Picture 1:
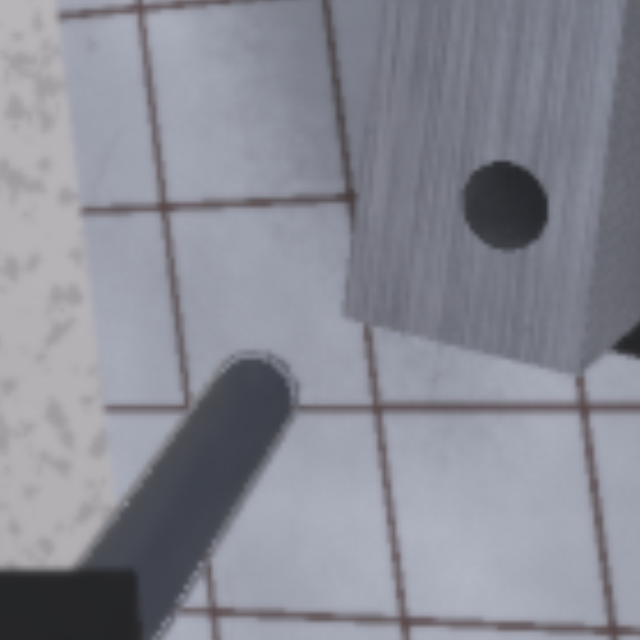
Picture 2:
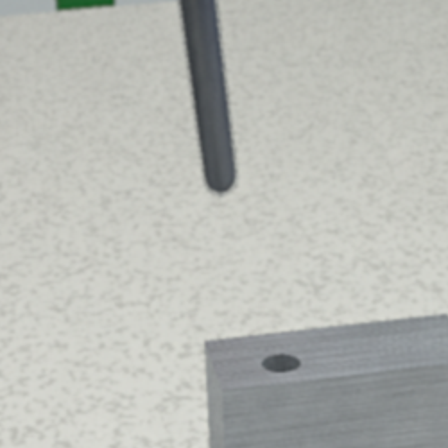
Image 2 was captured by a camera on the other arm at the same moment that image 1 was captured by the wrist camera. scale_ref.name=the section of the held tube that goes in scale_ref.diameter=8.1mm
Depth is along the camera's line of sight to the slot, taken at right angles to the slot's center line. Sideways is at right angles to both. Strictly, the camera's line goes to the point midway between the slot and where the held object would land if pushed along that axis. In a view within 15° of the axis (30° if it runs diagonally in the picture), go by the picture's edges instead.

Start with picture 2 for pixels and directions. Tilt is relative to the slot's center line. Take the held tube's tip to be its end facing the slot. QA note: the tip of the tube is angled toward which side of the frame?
Right
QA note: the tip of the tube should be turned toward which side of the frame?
Left
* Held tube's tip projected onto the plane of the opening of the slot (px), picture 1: (410, 289)
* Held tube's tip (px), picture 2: (222, 193)
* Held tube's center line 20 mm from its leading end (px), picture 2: (211, 110)
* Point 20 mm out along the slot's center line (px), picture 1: (443, 241)
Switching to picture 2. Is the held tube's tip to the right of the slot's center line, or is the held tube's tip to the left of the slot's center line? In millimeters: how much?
12 mm left
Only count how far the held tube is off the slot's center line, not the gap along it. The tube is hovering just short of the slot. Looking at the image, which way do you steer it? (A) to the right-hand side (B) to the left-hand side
A
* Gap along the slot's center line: 39 mm
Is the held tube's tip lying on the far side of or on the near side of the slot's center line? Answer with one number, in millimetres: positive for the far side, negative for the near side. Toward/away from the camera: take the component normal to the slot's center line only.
+7
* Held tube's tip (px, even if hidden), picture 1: (265, 379)
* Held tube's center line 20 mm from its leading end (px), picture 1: (202, 474)
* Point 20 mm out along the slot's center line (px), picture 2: (280, 284)
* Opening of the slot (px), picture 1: (505, 205)
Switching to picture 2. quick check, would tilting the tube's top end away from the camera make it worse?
no
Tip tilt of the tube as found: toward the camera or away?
As found, the tip is tilted 10.0° away from the camera.
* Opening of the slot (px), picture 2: (281, 363)
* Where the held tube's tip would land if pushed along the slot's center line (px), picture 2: (228, 351)
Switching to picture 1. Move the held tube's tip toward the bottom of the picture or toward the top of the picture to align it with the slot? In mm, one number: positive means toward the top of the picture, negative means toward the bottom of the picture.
+2
